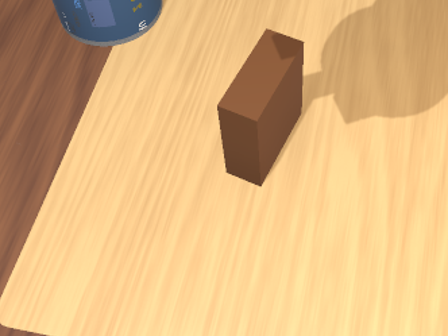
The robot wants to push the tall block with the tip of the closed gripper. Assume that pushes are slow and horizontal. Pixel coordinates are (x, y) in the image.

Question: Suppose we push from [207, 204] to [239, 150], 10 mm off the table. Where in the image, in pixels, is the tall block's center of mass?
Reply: [263, 109]

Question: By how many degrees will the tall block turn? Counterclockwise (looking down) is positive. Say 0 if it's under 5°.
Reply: -25
